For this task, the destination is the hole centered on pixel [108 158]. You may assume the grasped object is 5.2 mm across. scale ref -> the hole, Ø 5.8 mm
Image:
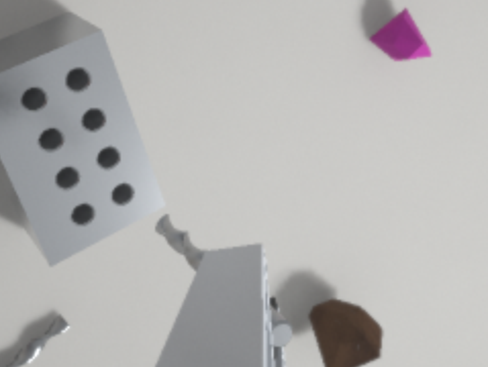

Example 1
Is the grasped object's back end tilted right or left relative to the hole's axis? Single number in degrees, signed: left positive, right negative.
+5
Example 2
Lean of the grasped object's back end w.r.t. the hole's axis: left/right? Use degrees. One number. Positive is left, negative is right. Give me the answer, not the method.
+5
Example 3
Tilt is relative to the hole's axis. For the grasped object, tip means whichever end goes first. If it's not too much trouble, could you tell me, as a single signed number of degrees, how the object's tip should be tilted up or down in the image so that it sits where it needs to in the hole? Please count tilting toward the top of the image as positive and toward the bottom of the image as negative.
+7°
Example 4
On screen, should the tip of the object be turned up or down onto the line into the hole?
up
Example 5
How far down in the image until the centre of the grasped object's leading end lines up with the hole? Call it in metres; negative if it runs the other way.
-0.0055
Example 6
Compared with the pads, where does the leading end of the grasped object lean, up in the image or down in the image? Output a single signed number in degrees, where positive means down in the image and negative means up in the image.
+11
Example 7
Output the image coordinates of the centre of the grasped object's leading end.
[162, 222]
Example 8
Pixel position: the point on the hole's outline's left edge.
[98, 160]
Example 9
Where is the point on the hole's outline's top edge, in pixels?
[107, 148]
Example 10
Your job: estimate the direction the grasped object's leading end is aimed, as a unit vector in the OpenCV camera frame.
[-0.45, -0.20, 0.87]
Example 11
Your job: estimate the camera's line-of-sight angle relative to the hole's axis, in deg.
29°
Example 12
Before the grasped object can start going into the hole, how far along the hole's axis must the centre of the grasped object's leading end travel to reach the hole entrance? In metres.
0.0317 m
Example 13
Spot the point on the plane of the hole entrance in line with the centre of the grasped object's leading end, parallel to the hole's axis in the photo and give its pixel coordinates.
[113, 176]
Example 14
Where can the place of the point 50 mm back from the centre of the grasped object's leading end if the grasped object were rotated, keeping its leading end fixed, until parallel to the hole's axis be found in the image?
[272, 327]
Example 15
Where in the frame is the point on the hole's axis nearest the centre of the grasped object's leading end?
[157, 202]
